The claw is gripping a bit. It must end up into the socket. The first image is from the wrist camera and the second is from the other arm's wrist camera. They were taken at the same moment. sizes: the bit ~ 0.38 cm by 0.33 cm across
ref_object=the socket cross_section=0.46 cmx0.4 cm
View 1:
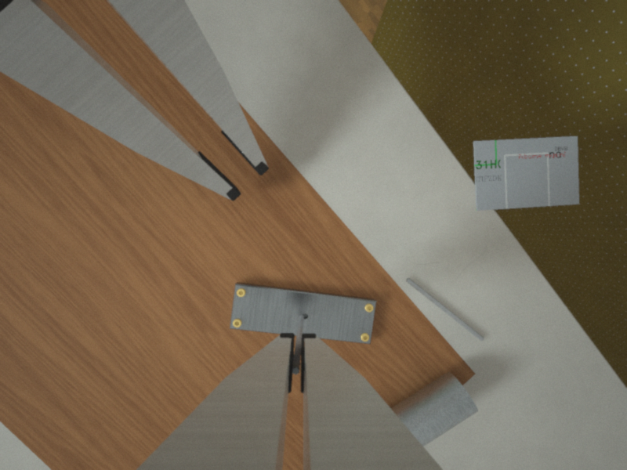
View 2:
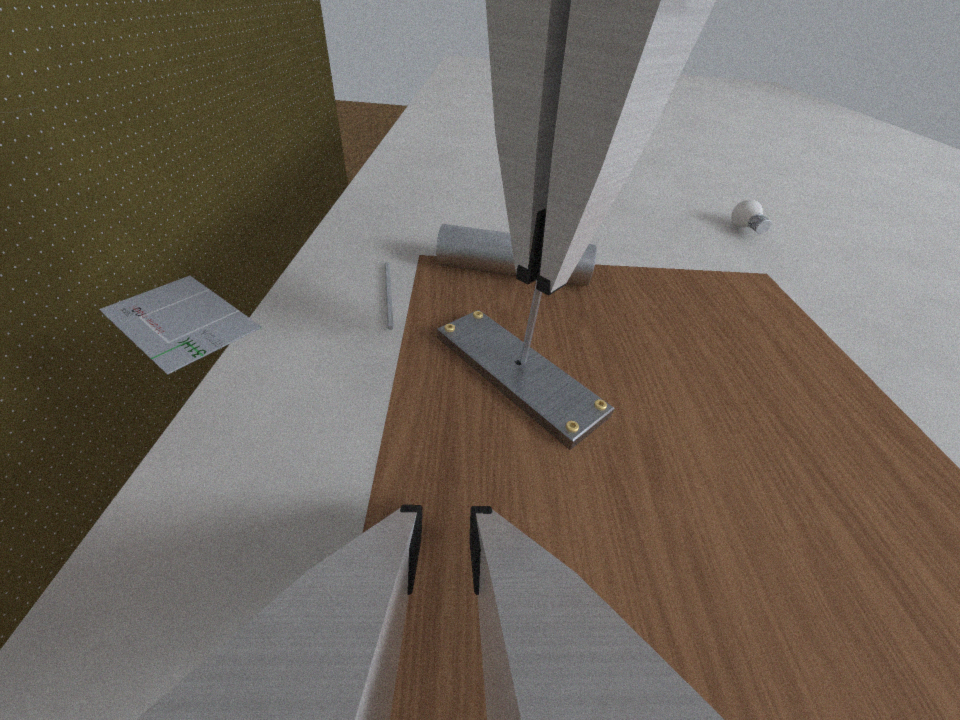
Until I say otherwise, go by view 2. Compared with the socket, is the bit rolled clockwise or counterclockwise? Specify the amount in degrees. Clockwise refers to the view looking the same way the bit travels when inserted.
Hard to tell from this view: somewhere between 15 degrees clockwise and 32 degrees counterclockwise. A closer look or another angle would help.
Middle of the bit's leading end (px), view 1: (301,317)
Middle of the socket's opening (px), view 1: (305,316)
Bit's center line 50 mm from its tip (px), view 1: (298,344)
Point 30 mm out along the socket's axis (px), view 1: (305,331)
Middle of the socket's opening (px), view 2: (518,362)
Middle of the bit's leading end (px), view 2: (523,361)
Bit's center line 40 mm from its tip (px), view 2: (535,302)
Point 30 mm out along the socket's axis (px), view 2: (526,319)
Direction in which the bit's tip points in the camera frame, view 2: [-0.08, 0.70, 0.71]
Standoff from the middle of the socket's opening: 2.6 mm
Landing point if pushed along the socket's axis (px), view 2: (522,365)
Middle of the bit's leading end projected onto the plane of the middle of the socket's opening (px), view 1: (301,316)
